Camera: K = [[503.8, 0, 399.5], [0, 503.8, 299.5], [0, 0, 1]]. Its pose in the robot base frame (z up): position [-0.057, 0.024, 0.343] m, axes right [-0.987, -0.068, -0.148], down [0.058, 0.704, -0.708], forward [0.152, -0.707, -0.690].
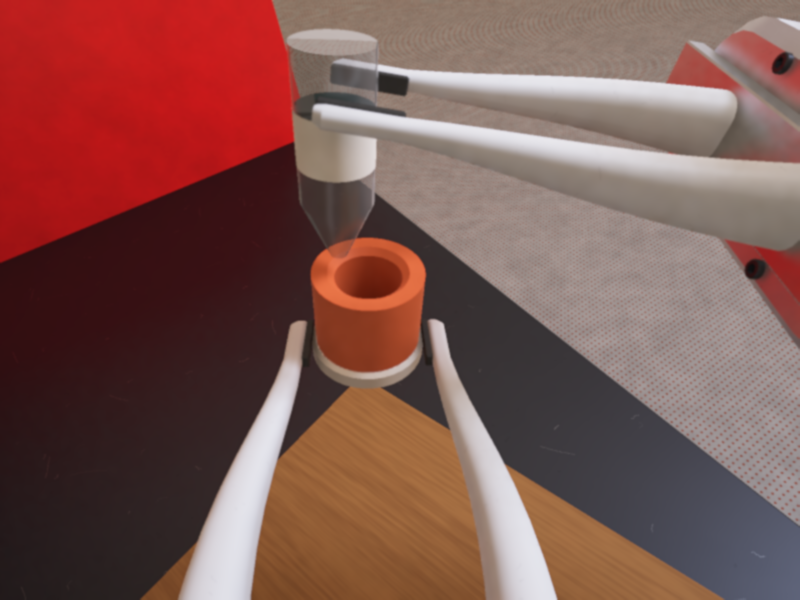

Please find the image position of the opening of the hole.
[368, 271]

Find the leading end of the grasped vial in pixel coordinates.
[338, 253]

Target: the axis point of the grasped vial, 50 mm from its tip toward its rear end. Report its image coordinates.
[333, 67]

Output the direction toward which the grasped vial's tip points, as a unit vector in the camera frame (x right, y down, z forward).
[-0.06, 0.75, 0.66]

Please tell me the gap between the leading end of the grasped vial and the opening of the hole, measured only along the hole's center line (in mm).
6.0 mm

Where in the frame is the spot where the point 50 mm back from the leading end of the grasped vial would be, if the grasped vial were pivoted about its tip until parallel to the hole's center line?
[331, 68]

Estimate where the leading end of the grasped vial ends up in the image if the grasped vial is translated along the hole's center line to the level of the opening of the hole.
[339, 270]

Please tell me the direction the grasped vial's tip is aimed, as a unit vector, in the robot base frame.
[0.20, 0.06, -0.98]

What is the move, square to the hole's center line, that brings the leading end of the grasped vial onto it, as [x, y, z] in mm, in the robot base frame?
[-8.3, -0.5, -1.7]

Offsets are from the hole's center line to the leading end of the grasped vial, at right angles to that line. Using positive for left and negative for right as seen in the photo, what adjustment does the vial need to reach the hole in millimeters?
-8.4 mm

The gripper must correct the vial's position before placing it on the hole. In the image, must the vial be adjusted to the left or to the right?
To the right

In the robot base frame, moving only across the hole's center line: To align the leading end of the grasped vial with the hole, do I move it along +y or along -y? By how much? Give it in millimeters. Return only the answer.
-y, 0.5 mm
